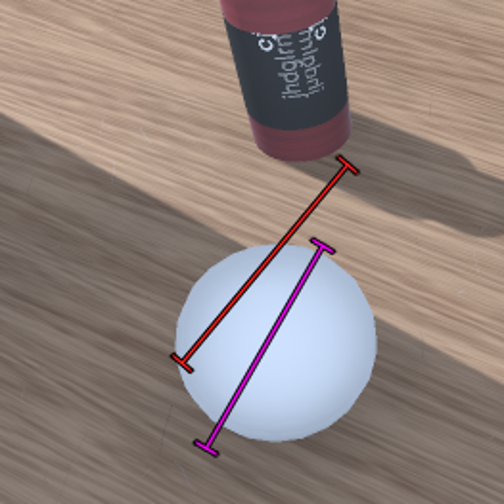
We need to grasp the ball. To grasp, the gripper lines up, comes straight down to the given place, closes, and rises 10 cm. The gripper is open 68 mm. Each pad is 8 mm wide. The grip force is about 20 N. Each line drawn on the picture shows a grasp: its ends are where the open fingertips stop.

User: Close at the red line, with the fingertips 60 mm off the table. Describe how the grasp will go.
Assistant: The fingers miss it, and close on air.
